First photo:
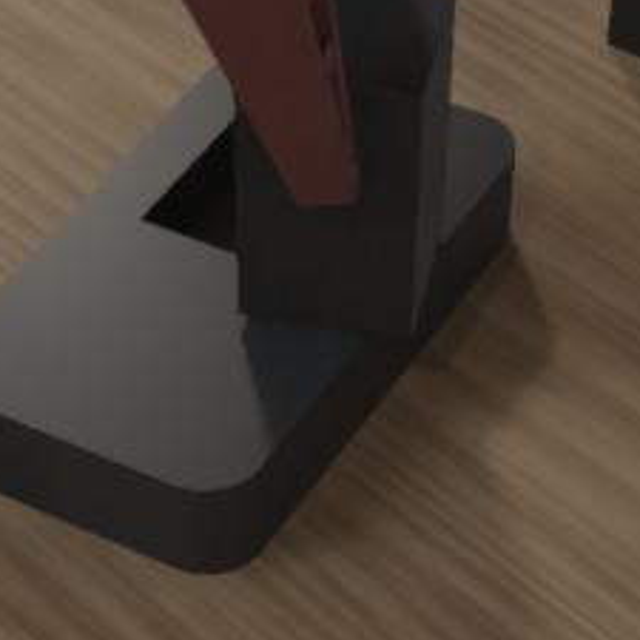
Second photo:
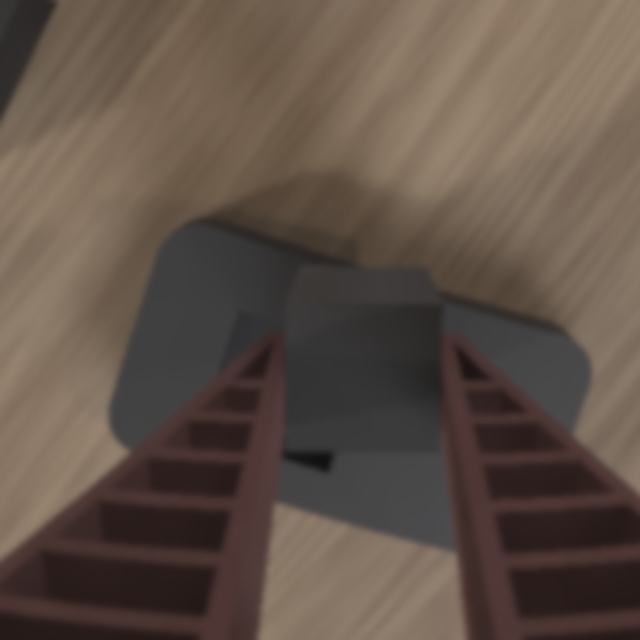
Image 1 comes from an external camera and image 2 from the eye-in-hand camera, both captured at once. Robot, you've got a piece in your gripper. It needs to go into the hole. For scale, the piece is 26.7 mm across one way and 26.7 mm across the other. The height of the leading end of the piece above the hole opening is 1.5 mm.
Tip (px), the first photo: [341, 269]
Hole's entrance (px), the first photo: [266, 195]
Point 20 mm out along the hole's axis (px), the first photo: [265, 94]
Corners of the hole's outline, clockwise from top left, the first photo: [233, 118], [392, 172], [301, 278], [139, 219]
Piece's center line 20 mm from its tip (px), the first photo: [343, 166]
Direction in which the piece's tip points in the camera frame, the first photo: [0.06, 0.68, 0.73]
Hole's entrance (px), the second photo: [284, 394]
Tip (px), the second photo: [363, 327]
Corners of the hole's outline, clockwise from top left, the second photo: [239, 310], [371, 353], [329, 474], [199, 432]
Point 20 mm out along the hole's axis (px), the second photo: [277, 420]
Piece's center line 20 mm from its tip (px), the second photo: [363, 348]
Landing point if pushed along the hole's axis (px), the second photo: [363, 326]
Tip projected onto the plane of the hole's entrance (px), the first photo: [341, 276]
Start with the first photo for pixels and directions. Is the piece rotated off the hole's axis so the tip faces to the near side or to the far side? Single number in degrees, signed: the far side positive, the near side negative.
0
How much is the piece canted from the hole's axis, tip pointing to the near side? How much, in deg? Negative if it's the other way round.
0
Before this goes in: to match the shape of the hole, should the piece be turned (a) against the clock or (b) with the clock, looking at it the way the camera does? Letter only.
b
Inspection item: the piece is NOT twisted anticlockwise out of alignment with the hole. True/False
False
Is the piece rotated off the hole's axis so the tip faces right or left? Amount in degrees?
0°
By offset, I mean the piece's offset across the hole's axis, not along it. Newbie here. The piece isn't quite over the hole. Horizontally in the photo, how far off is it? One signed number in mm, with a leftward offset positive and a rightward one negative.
-11.8 mm
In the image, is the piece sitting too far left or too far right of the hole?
Right
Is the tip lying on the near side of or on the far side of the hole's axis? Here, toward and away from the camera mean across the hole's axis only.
Near side
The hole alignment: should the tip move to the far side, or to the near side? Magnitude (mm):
Far side, 19.7 mm
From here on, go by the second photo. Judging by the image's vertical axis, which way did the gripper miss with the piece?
Up
